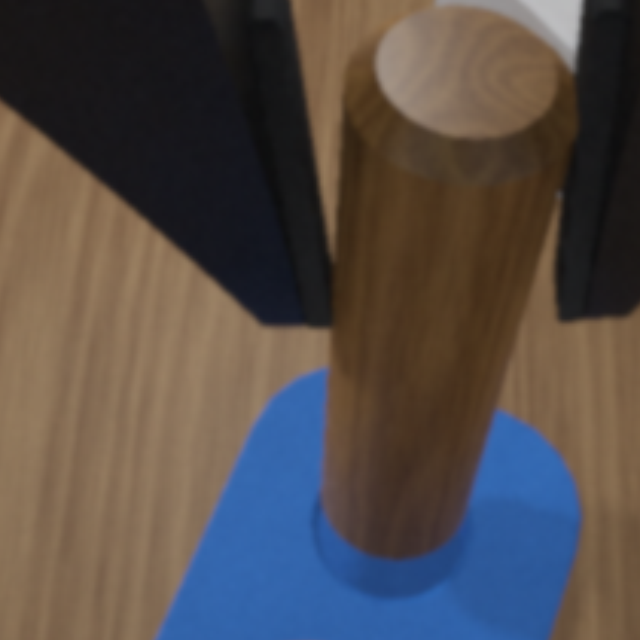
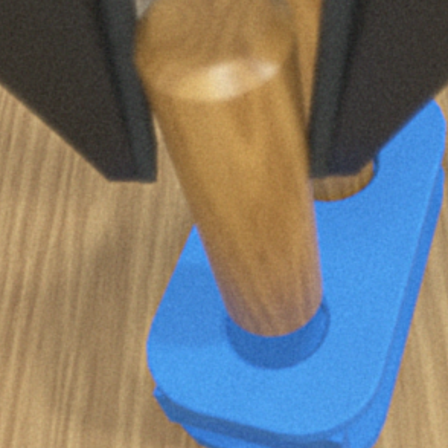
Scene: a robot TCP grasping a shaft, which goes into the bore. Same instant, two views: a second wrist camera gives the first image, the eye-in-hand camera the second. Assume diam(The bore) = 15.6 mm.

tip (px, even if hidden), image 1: (393, 500)
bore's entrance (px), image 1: (393, 525)
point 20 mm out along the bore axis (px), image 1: (419, 454)
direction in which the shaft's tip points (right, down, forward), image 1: [-0.11, 0.48, 0.87]
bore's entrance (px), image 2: (274, 319)
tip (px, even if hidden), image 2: (273, 294)
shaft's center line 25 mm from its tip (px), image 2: (253, 208)
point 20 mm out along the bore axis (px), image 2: (253, 246)
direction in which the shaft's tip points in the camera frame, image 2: [0.14, 0.45, 0.88]
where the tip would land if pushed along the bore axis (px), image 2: (280, 319)
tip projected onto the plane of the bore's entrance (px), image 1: (385, 524)

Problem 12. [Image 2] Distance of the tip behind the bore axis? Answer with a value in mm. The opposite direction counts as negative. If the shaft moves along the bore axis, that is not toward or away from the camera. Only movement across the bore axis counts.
0

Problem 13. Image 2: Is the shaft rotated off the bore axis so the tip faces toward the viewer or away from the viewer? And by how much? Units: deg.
7 degrees away

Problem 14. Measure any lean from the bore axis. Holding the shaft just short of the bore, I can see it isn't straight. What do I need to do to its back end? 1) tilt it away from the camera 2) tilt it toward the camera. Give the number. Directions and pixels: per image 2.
1

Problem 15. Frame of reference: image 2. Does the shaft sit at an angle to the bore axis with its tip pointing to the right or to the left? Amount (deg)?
1 degree left
